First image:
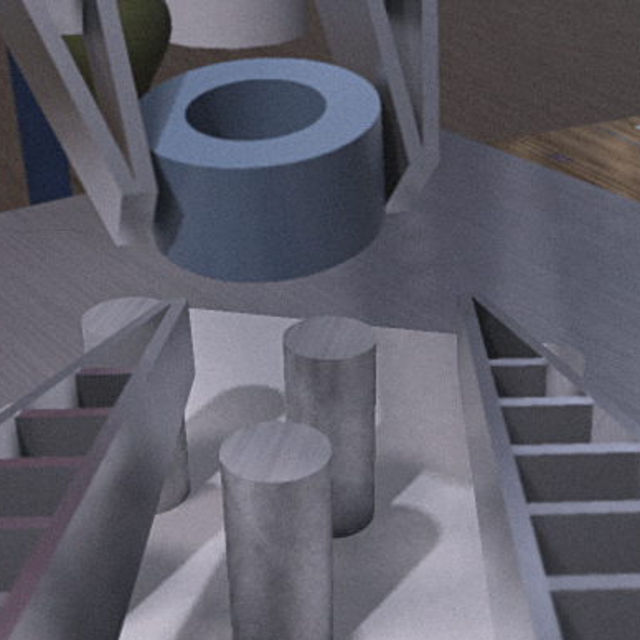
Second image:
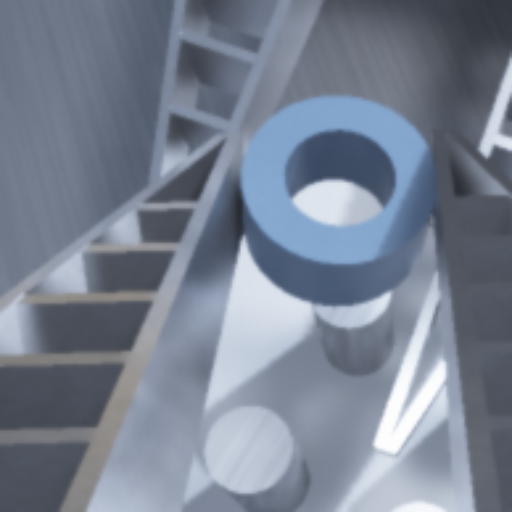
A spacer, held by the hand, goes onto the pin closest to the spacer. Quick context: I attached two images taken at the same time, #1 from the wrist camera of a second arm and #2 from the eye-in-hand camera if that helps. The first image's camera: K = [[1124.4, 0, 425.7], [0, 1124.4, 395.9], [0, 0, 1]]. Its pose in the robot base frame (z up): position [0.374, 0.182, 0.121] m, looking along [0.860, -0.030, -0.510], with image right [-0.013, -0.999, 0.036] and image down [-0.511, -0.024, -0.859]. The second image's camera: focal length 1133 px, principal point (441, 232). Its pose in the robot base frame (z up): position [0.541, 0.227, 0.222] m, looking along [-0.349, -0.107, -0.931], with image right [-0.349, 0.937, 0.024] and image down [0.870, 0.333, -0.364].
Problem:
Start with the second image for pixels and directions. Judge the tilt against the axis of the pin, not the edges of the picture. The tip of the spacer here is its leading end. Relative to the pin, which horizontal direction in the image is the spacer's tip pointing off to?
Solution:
Left

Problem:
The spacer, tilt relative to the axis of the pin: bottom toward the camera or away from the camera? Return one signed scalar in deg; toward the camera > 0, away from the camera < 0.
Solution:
+6

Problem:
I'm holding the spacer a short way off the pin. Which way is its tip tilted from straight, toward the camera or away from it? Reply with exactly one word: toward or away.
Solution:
toward
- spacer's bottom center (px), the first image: (269, 219)
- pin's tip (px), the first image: (275, 450)
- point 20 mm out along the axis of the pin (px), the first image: (270, 302)
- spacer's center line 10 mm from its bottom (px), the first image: (259, 135)
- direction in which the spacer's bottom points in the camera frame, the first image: [0.02, 0.77, 0.64]
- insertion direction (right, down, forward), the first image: [-0.04, 0.86, 0.51]
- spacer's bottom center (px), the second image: (335, 224)
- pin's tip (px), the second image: (350, 288)
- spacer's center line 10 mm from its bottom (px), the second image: (339, 188)
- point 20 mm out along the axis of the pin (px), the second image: (343, 245)
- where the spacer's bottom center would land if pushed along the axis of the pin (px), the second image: (347, 291)
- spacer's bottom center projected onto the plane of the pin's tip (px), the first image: (278, 447)
